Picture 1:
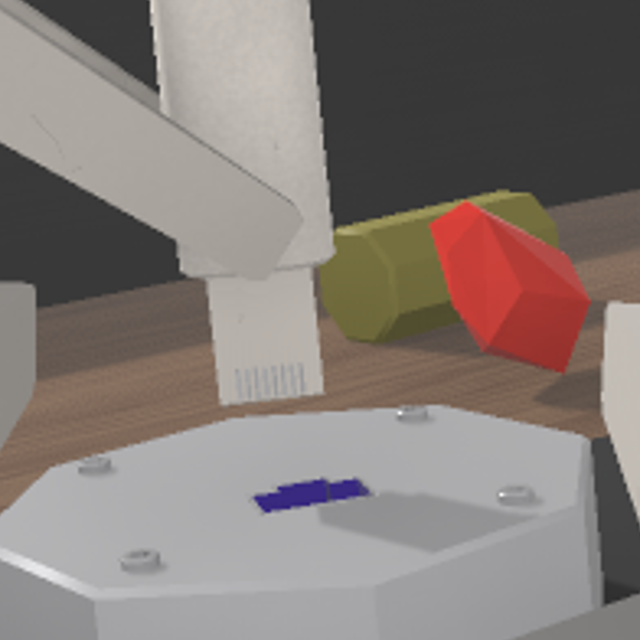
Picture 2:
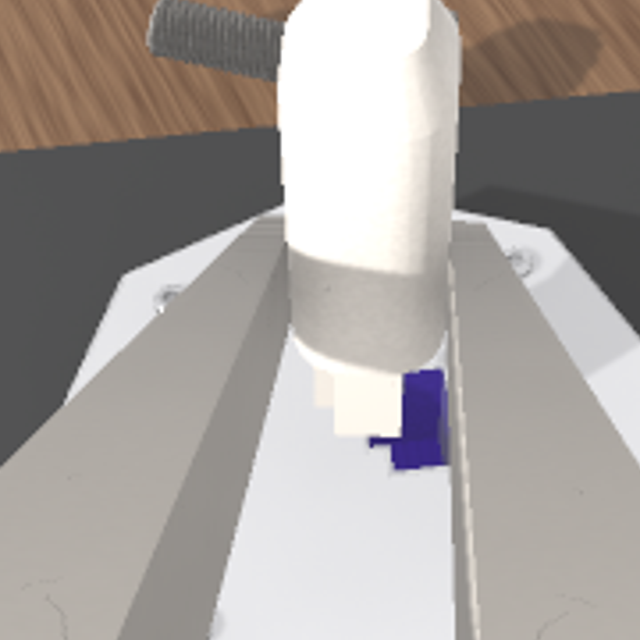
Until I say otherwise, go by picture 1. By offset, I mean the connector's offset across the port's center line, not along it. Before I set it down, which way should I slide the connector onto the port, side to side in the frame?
Right
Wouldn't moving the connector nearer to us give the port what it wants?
Yes
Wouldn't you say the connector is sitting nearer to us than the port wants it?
No
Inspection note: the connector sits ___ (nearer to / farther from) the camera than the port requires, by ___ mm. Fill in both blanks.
Farther from, 5.1 mm
